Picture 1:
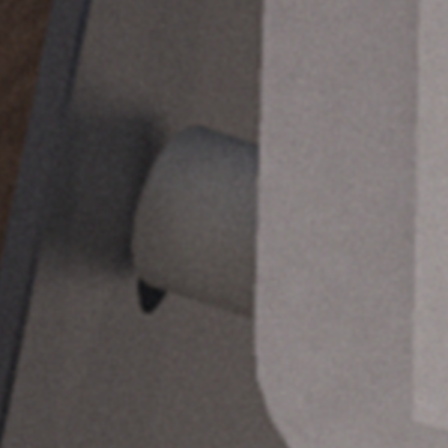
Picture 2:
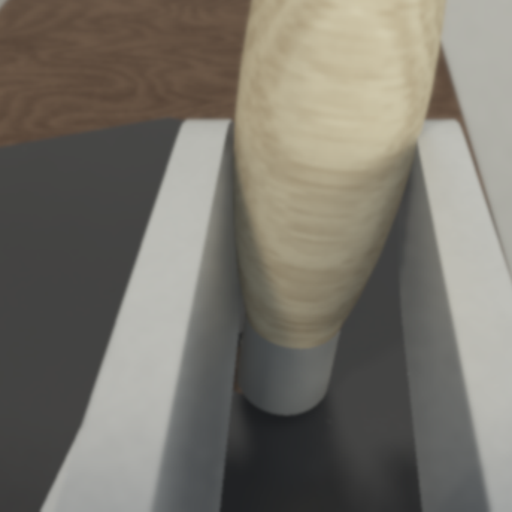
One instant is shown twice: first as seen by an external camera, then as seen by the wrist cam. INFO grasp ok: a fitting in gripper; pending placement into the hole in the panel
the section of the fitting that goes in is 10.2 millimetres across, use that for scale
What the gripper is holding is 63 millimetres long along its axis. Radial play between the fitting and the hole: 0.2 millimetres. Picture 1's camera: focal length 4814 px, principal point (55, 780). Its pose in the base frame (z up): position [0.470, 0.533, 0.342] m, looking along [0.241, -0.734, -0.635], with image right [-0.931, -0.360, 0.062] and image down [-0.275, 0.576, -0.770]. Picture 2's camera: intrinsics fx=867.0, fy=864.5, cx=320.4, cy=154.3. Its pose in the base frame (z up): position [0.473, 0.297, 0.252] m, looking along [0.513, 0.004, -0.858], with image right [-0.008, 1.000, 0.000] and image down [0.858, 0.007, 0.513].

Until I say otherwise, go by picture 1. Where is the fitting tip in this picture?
(169, 203)
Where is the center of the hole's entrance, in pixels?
(168, 230)
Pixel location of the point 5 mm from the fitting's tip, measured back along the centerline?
(241, 227)
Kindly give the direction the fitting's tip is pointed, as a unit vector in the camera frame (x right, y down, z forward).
[-0.87, -0.33, 0.36]
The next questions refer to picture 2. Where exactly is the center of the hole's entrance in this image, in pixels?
(258, 360)
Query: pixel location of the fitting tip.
(282, 380)
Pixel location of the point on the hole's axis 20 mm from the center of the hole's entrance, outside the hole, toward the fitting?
(252, 219)
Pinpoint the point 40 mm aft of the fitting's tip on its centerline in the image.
(338, 61)
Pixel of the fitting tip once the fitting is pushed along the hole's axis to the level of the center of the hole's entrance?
(282, 385)
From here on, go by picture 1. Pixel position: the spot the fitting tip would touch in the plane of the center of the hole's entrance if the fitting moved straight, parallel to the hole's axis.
(156, 200)
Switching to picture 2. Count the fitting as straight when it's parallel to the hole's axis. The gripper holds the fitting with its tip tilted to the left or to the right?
The tip is tilted to the left.
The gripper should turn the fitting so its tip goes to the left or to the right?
So the tip goes to the right.
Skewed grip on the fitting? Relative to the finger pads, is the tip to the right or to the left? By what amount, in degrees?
left, 8°
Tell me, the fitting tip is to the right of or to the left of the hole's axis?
right
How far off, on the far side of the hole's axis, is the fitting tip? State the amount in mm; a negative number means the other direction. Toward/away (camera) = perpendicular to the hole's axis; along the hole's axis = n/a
-4
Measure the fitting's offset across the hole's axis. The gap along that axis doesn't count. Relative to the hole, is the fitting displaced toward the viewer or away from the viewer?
Toward the viewer
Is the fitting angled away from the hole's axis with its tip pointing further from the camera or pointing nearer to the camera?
further
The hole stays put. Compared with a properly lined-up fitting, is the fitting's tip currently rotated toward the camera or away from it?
The tip is rotated 2° away from the camera.
